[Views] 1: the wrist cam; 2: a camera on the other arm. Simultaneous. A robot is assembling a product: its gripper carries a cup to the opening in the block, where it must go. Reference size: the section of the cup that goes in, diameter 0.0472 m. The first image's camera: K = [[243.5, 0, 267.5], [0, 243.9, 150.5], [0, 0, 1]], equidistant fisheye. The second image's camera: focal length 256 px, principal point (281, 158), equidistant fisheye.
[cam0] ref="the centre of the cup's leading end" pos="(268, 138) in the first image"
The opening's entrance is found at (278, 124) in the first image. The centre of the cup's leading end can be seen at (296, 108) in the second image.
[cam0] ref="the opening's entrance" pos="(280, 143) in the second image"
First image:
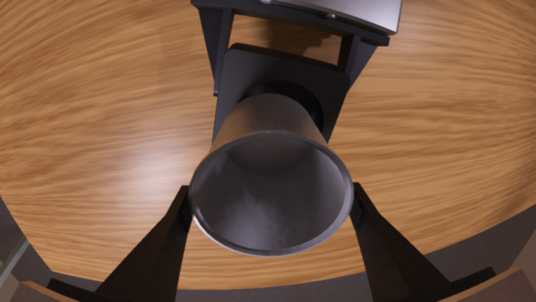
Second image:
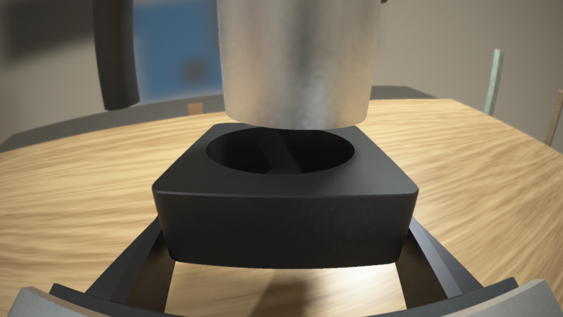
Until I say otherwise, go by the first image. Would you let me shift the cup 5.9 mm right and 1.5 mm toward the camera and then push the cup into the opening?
Not yet. Tilt the cup's back end 3° away from the camera, pivoting on its leading end. Then make that move, and slide it straight in.
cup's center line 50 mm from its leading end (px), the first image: (271, 209)
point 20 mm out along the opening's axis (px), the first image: (281, 144)
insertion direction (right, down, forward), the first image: [-0.02, -0.55, 0.84]
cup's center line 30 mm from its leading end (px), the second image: (298, 19)
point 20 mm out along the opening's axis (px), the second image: (280, 84)
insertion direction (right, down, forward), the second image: [-0.01, 0.93, 0.36]
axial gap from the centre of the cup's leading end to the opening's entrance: 11.4 mm
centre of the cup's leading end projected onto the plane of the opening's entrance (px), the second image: (295, 141)
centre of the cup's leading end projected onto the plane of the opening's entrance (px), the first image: (267, 128)
